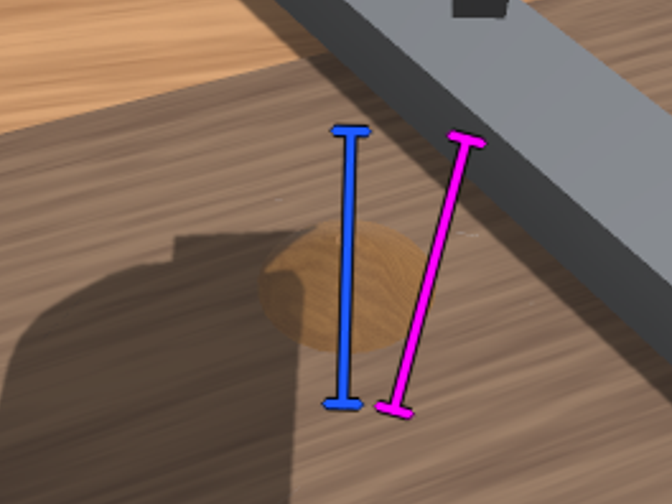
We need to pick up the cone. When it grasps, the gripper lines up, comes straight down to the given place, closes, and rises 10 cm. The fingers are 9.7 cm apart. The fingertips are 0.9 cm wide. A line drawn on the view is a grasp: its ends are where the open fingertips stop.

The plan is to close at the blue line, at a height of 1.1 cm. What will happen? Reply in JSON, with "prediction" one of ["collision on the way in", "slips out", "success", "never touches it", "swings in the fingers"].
{"prediction": "slips out"}
